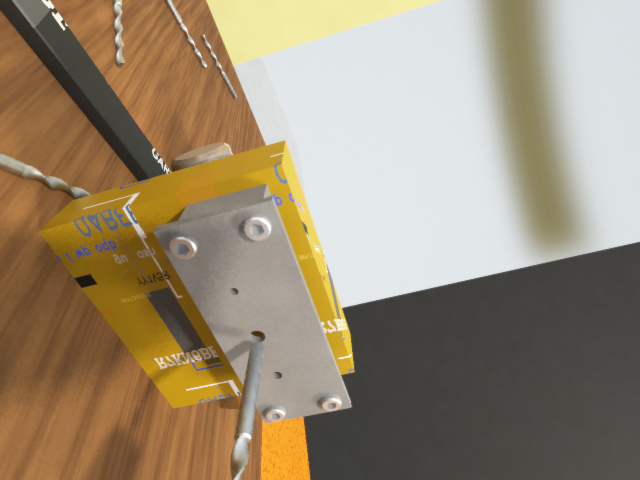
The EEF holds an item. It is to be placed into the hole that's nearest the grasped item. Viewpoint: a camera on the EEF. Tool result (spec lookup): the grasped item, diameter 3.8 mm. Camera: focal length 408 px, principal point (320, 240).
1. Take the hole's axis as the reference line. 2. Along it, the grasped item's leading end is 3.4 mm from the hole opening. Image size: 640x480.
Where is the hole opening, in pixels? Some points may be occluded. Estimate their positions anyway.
(257, 336)

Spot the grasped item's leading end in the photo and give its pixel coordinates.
(257, 345)

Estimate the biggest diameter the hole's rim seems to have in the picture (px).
16 px

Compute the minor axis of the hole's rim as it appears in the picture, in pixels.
12 px

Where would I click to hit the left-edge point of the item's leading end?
(250, 344)

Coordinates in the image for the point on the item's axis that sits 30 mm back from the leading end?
(241, 448)

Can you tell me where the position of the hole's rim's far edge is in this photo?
(256, 342)

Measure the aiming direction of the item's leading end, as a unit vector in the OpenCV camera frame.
[-0.01, -0.52, 0.85]

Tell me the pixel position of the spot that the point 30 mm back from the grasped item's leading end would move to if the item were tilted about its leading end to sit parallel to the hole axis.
(241, 450)

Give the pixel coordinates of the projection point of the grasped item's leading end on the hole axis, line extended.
(255, 345)

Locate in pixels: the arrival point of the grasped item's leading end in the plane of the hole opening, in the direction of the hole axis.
(258, 336)
